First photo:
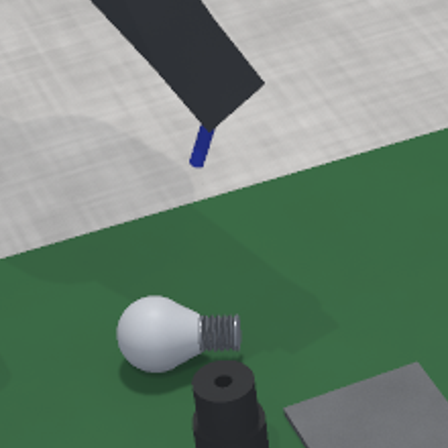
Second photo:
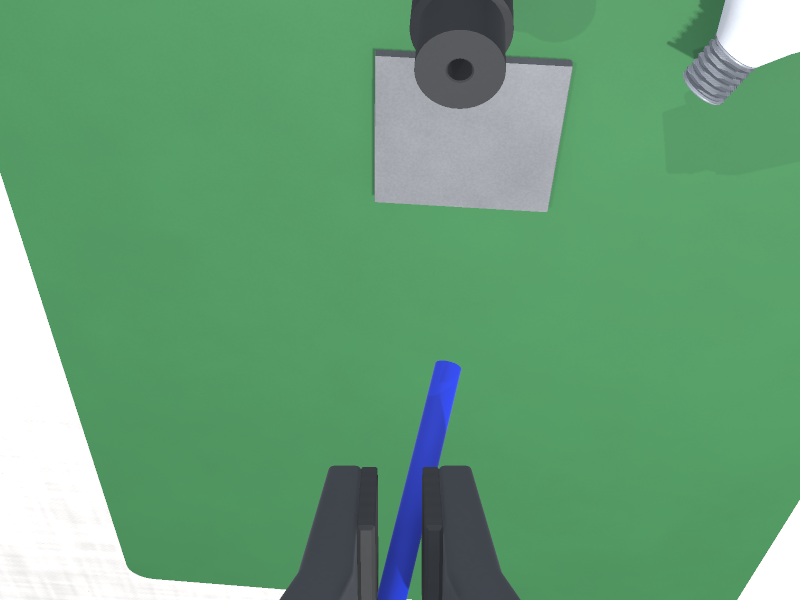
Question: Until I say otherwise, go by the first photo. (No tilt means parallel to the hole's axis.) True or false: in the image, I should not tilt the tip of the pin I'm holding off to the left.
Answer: True
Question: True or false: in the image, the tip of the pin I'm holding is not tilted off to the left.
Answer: False
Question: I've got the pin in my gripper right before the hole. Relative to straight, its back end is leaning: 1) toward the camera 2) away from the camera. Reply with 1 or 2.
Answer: 1
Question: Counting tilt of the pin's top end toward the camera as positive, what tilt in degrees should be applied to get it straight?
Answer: -5°
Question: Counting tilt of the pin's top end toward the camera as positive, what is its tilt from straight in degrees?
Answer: 5°
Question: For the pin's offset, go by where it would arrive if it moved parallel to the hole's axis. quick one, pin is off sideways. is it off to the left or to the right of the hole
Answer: to the right
